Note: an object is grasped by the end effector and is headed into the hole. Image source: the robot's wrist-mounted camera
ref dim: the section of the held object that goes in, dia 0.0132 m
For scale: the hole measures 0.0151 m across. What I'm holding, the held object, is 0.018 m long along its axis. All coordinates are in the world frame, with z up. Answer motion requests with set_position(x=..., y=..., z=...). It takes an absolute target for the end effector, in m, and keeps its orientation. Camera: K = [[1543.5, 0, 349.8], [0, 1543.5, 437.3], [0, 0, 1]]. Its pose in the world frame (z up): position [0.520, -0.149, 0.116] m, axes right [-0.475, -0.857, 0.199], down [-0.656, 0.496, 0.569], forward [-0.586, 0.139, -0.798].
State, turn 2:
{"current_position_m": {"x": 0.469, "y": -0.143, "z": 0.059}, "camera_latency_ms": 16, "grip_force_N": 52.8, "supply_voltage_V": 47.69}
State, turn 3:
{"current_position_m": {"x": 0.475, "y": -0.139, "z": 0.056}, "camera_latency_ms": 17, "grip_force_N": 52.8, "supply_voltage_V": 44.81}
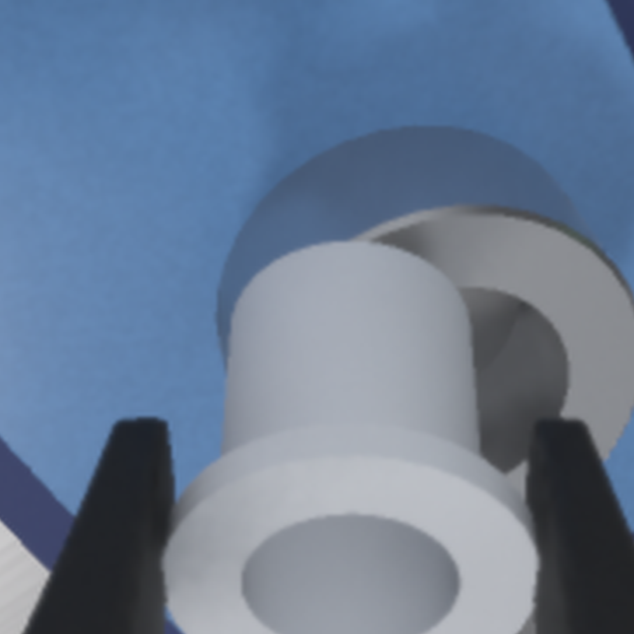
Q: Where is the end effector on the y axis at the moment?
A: -0.139
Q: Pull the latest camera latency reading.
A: 17 ms
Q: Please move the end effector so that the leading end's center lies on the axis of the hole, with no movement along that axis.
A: set_position(x=0.466, y=-0.141, z=0.056)
